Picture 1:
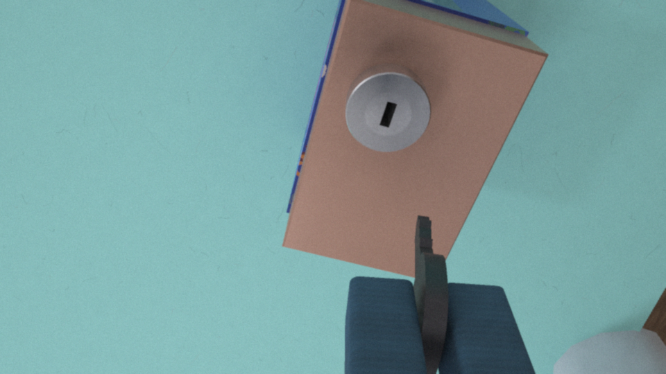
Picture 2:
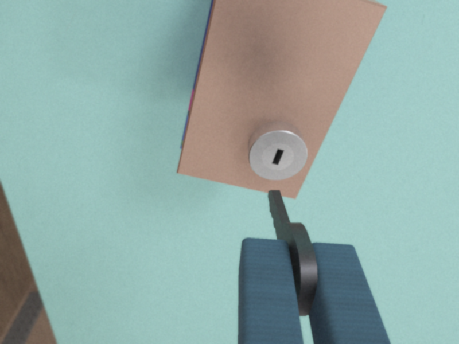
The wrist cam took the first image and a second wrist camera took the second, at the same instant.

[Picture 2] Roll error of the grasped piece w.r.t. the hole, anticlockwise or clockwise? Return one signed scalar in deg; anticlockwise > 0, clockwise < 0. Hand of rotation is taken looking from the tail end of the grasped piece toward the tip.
11
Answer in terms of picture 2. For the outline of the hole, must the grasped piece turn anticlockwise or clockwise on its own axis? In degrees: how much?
Clockwise, 11°
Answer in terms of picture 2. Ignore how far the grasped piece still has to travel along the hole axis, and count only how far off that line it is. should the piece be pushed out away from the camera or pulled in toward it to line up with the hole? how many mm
pushed out away from the camera, 11.3 mm
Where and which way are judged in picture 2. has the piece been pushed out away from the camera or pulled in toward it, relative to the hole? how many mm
pulled in toward the camera, 11.3 mm
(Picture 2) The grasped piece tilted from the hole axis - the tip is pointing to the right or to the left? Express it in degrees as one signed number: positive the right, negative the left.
-5
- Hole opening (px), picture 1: [388, 114]
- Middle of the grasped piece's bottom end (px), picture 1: [422, 219]
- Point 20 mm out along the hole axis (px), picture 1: [392, 145]
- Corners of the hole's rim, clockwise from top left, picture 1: [387, 101], [397, 103], [388, 127], [379, 125]
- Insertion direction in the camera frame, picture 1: [0.04, -0.51, 0.86]
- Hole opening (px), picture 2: [277, 156]
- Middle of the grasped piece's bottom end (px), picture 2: [272, 193]
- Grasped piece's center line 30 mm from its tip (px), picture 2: [295, 269]
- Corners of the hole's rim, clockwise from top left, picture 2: [277, 148], [284, 150], [278, 165], [271, 163]
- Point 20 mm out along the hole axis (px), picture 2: [283, 185]
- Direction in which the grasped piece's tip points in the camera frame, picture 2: [-0.08, -0.56, 0.83]
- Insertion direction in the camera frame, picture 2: [0.01, -0.57, 0.82]
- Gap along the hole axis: 37.6 mm
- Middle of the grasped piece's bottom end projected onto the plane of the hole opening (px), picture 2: [263, 135]
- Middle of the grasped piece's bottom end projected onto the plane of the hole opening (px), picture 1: [407, 147]
